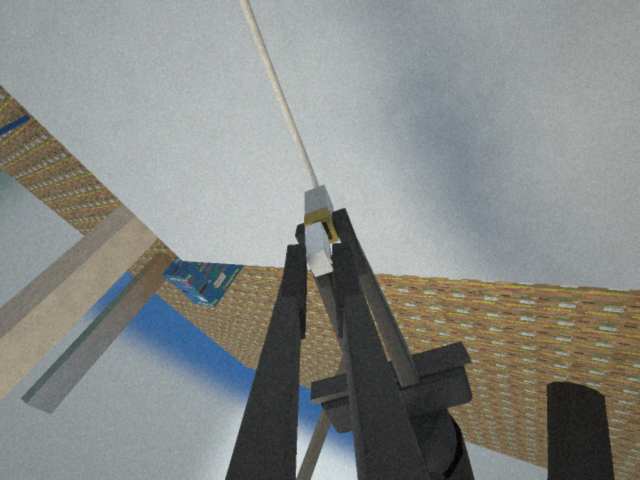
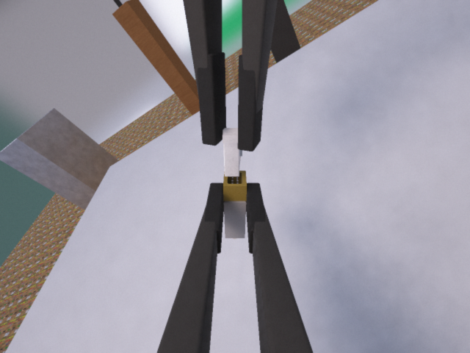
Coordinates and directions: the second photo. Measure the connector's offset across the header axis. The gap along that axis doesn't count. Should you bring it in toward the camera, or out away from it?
In toward the camera
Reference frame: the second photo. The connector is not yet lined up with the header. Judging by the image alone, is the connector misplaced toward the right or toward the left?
Toward the left
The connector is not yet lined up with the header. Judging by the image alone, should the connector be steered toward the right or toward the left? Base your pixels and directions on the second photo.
Toward the right
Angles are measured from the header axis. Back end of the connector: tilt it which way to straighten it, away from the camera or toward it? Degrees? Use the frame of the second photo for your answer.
Away from the camera, 4.6°
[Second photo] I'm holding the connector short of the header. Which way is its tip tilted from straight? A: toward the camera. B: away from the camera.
B
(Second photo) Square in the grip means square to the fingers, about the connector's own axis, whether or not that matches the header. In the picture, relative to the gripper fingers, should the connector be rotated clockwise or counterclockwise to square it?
It should be rotated clockwise.
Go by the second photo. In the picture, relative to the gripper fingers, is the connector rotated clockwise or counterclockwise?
It's rotated counterclockwise.
